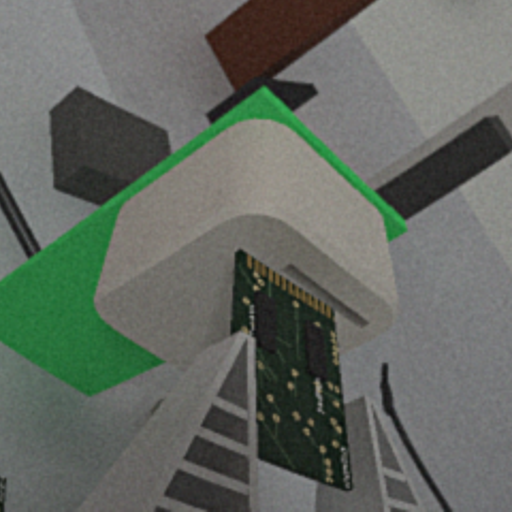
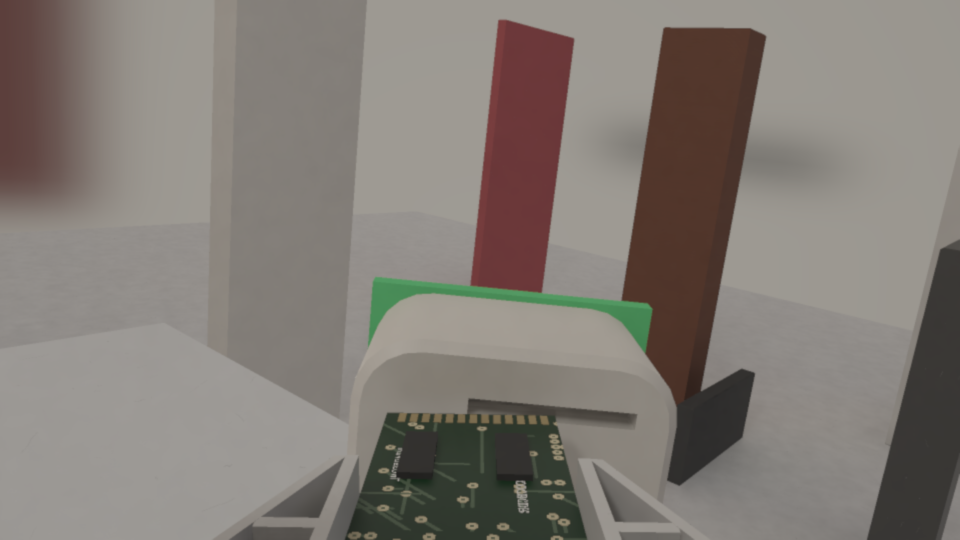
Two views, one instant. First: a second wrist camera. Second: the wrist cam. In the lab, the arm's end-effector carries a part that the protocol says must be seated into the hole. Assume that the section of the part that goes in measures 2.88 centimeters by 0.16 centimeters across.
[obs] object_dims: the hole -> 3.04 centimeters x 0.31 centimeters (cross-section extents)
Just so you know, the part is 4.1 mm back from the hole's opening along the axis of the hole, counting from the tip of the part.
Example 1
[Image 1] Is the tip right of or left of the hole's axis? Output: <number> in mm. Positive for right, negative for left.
-9.2

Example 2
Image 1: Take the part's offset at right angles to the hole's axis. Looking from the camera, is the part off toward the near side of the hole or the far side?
Near side

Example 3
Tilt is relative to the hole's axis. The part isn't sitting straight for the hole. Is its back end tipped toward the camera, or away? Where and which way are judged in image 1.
Toward

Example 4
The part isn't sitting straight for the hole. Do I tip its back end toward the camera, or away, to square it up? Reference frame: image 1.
Away

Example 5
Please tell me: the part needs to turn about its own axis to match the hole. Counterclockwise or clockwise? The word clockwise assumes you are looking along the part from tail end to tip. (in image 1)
Clockwise

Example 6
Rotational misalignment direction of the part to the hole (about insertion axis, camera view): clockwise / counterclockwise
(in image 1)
counterclockwise
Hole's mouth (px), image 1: (327, 298)
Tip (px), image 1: (286, 281)
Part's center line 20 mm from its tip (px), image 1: (288, 352)
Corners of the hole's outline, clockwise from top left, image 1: (280, 269), (290, 263), (370, 323), (360, 328)
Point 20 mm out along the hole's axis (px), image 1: (332, 366)
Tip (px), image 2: (471, 417)
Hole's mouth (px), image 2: (552, 414)
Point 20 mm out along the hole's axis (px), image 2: (566, 469)
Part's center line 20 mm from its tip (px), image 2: (469, 472)
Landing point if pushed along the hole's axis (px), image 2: (471, 408)
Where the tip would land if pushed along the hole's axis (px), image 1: (286, 268)
